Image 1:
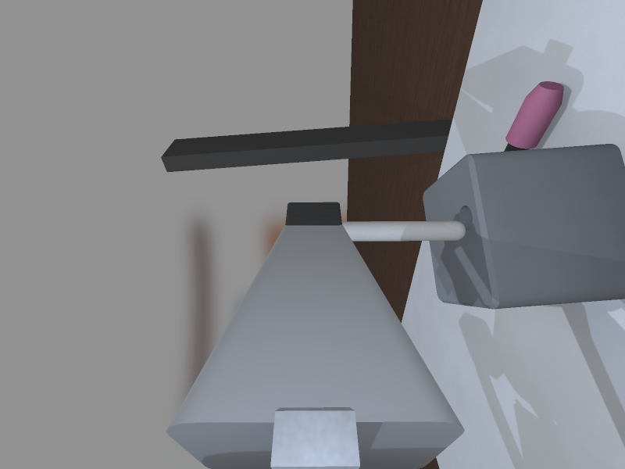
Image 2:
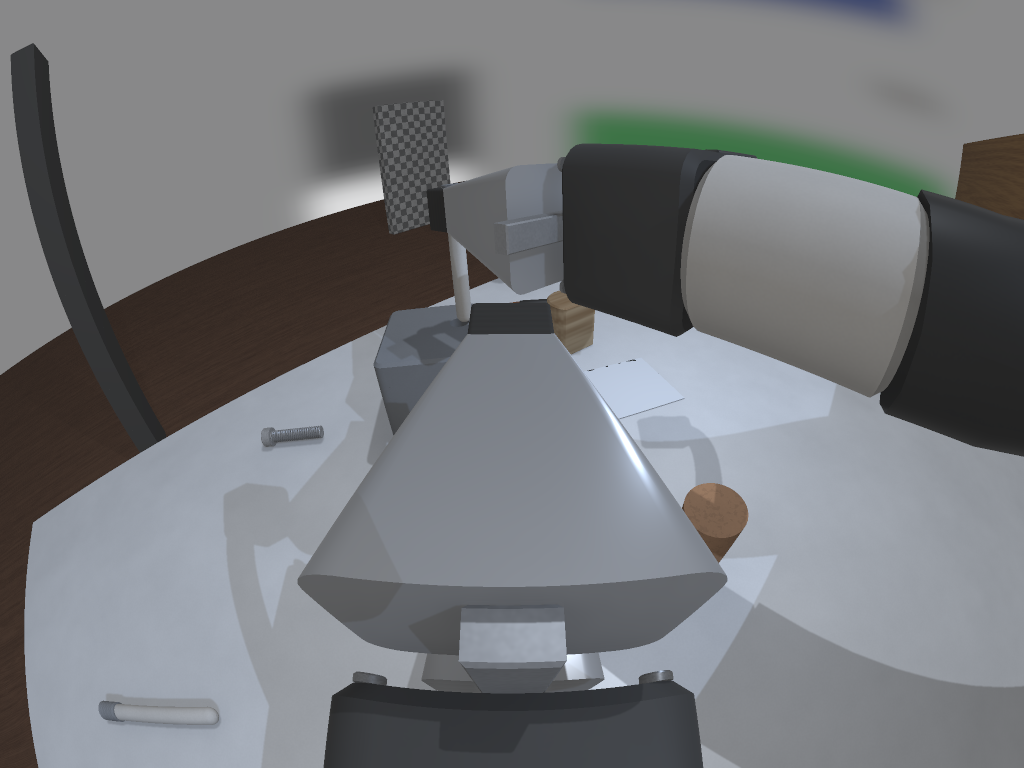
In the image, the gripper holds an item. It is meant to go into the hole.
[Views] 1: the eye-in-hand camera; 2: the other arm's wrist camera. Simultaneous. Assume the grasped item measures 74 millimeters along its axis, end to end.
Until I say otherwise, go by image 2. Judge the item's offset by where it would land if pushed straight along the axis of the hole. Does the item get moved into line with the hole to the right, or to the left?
left

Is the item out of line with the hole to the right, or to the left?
right

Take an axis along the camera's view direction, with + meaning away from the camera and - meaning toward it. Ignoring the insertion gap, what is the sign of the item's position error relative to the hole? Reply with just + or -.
-

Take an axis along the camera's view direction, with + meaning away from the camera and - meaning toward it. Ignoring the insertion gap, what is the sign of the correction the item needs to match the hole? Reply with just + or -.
+

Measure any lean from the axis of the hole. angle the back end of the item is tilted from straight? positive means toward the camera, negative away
-4°
